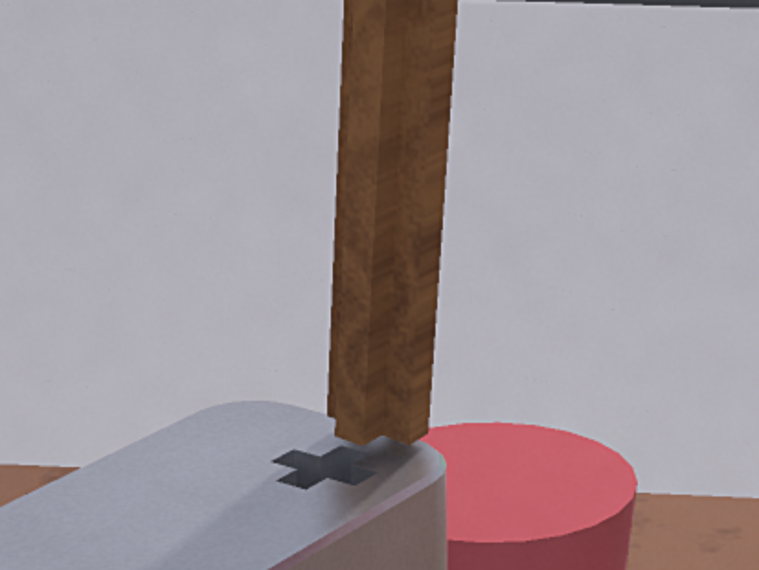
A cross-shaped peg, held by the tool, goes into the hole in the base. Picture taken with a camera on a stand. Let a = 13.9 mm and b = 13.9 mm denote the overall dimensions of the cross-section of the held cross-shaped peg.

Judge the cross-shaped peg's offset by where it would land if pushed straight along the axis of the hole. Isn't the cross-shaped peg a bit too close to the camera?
No
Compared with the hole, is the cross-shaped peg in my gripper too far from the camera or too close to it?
It's too far from the camera.
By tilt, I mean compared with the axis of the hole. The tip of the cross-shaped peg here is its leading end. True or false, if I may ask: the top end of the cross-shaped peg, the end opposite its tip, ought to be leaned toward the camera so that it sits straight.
False
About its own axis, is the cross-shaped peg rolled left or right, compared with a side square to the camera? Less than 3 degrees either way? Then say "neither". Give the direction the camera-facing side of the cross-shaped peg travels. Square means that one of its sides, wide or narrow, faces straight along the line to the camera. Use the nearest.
left
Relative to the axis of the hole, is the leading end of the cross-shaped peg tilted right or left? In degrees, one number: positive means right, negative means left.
-4
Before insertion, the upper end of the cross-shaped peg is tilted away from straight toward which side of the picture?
Right
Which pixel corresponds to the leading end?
[377, 424]
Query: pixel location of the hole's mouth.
[323, 467]
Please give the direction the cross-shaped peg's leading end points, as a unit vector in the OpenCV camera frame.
[-0.09, 0.86, 0.51]
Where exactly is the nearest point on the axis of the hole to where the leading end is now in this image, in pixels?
[323, 451]
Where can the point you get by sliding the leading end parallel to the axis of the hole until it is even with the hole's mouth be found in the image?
[377, 439]
